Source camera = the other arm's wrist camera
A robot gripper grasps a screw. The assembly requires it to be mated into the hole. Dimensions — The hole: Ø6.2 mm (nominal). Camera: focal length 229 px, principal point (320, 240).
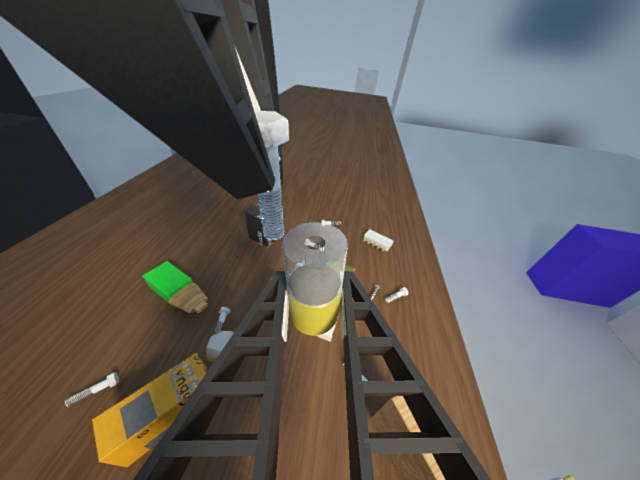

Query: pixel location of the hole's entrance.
(314, 242)

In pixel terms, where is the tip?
(274, 233)

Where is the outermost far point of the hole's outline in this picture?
(313, 235)

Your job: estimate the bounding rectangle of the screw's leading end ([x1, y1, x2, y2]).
[263, 227, 284, 240]

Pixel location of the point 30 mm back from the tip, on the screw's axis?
(261, 121)

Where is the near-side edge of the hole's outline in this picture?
(316, 249)

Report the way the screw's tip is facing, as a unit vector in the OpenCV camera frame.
[-0.05, 0.74, 0.67]

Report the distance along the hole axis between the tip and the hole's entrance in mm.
3.3 mm

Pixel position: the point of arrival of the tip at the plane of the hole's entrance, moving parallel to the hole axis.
(275, 242)

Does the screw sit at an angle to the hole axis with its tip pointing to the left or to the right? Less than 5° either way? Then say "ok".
ok

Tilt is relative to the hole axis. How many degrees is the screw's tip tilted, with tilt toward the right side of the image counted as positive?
-2°

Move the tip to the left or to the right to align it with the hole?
right

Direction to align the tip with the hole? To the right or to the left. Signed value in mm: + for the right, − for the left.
+11.8
